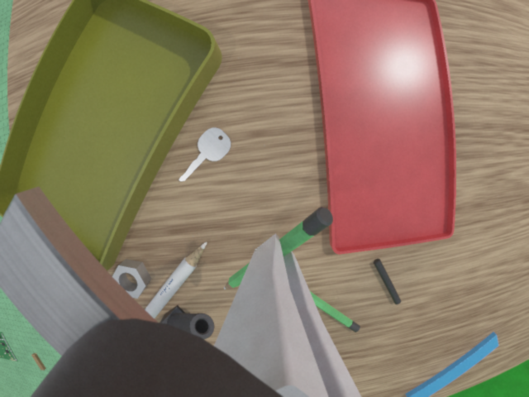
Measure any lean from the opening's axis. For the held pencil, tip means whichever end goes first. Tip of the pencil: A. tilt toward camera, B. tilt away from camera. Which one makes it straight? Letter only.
A
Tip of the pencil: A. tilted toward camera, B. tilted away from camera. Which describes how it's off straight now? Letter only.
B
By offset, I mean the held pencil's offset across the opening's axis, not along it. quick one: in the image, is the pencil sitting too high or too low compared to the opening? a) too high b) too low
a
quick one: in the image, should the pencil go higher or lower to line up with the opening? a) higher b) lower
b
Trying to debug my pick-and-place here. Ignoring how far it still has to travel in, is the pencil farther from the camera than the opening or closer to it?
Farther
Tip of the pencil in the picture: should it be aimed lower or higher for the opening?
higher
